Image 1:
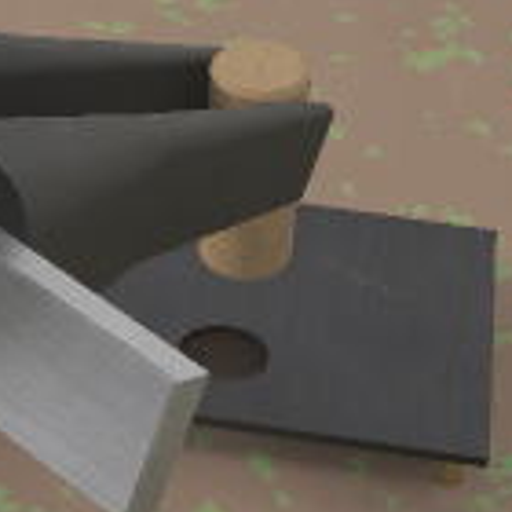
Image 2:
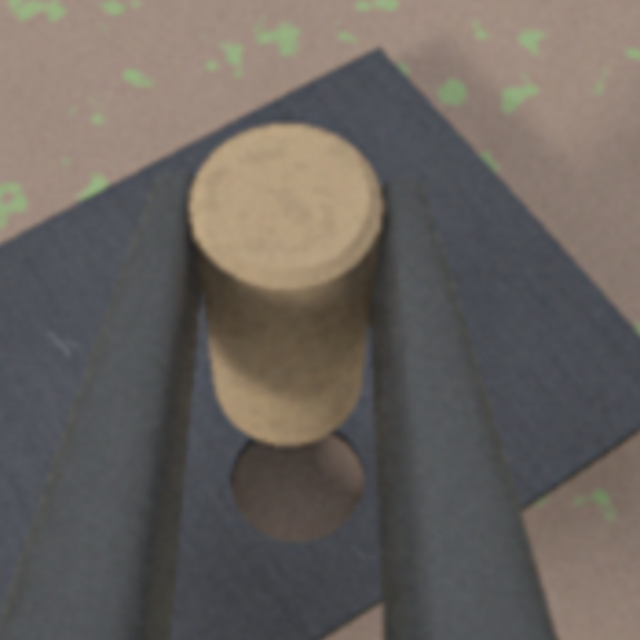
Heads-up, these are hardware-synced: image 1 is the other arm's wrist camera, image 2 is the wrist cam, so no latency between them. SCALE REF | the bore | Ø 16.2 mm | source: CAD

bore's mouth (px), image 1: (223, 353)
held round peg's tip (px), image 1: (244, 254)
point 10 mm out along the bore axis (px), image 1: (228, 307)
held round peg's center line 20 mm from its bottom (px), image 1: (252, 160)
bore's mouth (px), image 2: (297, 479)
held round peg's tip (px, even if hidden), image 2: (288, 379)
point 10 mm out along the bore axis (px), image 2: (293, 444)
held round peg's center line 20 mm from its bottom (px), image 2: (287, 297)
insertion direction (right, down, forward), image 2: [0.03, 0.54, 0.84]
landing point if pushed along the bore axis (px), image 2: (295, 454)
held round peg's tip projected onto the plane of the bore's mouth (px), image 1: (234, 344)
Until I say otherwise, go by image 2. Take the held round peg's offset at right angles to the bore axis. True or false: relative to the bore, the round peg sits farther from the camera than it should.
True
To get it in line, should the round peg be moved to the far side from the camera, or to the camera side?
To the camera side, 3.3 mm.
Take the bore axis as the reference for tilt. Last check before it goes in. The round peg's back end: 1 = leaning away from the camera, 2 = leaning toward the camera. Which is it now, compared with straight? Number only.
2
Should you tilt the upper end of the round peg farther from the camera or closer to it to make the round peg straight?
farther
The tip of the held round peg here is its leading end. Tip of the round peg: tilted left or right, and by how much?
Left by 2°
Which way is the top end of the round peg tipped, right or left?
It's tipped right.
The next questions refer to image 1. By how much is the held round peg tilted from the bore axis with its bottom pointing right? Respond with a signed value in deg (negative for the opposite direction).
1
